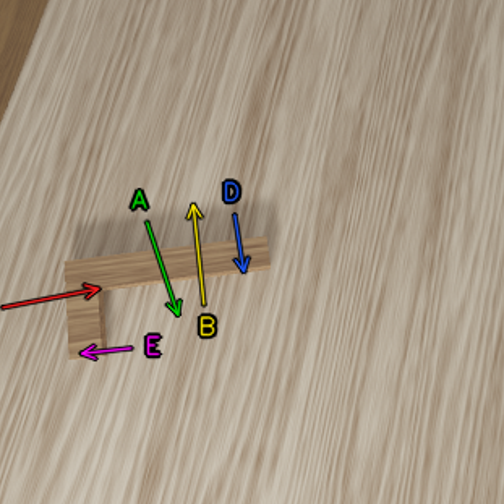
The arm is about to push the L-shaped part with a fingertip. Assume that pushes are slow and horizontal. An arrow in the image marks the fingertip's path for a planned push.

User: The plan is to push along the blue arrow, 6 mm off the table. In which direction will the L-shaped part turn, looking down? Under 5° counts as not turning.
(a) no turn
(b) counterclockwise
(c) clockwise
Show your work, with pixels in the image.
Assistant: The push goes from [234, 214] to [243, 271].
In the image, it goes mostly down.
The center of mass is at [149, 279].
The push's line passes right of the center of mass.
Pushing down, right of the center of mass, turns it clockwise.
Answer: c
